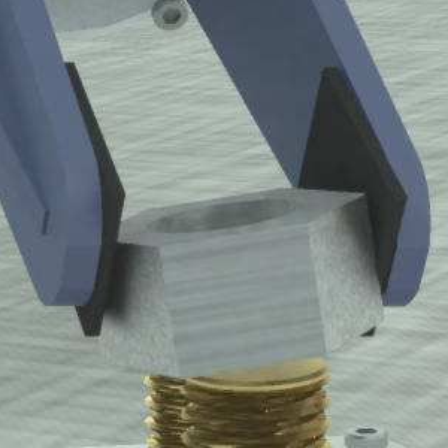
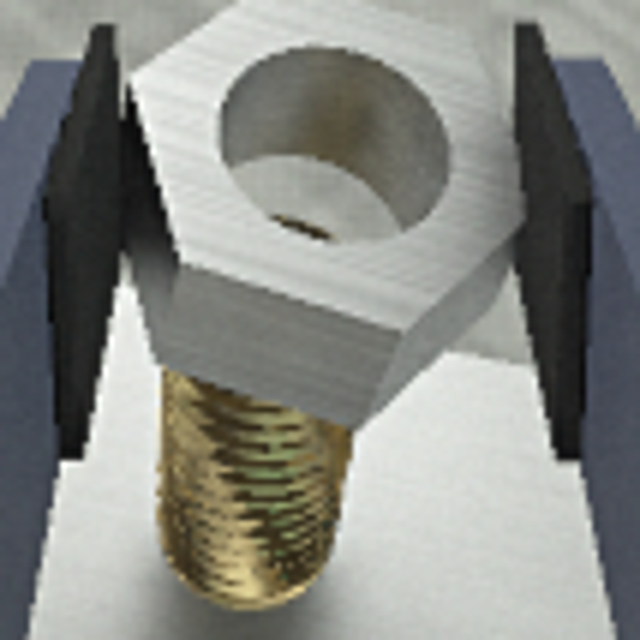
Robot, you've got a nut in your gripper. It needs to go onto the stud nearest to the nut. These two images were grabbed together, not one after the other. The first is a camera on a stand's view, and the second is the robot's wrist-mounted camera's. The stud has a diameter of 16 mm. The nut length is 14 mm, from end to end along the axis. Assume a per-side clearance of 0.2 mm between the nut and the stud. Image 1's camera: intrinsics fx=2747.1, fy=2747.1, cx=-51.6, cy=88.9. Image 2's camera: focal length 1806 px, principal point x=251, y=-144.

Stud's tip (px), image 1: x=254, y=364
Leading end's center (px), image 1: x=243, y=343
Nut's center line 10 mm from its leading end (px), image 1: x=229, y=249
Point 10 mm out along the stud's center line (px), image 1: x=251, y=271
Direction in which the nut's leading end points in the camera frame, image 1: [0.16, 0.98, 0.10]
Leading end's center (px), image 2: x=298, y=248
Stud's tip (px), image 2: x=271, y=295
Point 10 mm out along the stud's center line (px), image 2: x=280, y=211
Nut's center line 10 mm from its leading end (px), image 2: x=324, y=170
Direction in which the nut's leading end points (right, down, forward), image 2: [-0.17, 0.69, 0.70]
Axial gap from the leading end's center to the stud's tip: 2.9 mm
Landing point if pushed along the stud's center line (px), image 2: x=295, y=271
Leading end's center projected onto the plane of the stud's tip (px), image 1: x=244, y=370
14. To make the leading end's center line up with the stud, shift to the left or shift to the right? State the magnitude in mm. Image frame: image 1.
Right, 1.1 mm
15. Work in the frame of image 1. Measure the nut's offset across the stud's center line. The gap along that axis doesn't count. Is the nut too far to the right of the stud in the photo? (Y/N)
N
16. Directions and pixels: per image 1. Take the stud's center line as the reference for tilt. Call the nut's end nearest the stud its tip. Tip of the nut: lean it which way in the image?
Left
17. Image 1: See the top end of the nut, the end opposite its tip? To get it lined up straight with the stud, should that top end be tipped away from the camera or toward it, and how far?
Toward the camera, 1.7 degrees.
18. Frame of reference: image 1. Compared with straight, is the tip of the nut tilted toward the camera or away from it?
The tip is tilted 1.7° toward the camera.
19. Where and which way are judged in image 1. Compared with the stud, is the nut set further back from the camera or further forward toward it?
Further forward
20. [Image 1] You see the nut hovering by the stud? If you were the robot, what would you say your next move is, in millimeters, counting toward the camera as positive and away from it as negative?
-2.7 mm
